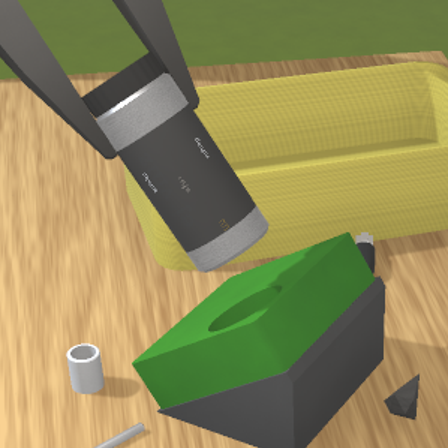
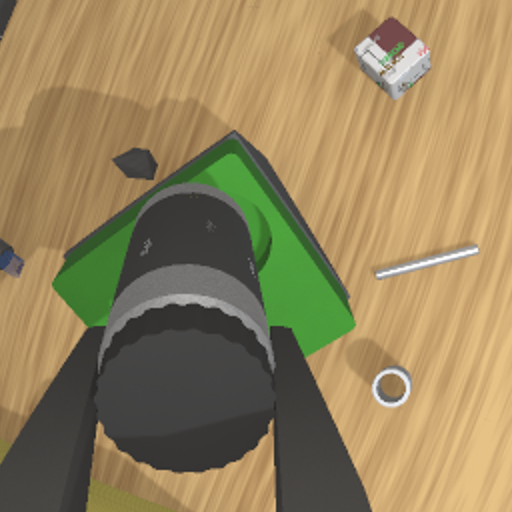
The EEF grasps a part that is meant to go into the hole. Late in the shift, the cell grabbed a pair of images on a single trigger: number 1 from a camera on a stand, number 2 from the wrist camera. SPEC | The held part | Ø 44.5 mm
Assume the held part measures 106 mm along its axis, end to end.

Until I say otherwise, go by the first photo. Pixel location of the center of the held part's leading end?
x=235, y=250
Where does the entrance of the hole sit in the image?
x=245, y=308
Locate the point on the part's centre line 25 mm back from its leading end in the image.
x=208, y=210
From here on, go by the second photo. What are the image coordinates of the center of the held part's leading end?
x=191, y=236
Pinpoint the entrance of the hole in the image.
x=218, y=241
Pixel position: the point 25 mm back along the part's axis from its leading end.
x=190, y=263
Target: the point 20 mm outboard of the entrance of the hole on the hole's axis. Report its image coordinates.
x=217, y=259
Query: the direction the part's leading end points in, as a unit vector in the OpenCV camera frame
[-0.05, -0.47, 0.88]
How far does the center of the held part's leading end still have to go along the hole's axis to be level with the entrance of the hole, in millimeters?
31.5 mm
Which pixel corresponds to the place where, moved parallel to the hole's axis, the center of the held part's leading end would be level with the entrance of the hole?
x=196, y=210
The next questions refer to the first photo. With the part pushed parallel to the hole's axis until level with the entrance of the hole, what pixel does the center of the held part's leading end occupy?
x=266, y=301
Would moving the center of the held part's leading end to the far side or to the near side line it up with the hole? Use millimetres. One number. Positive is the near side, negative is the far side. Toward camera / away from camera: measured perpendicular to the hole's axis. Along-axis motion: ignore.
-12.5
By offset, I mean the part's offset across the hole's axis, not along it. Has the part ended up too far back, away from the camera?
No
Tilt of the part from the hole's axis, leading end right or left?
right
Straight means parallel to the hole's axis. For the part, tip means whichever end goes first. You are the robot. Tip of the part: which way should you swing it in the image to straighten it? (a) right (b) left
b
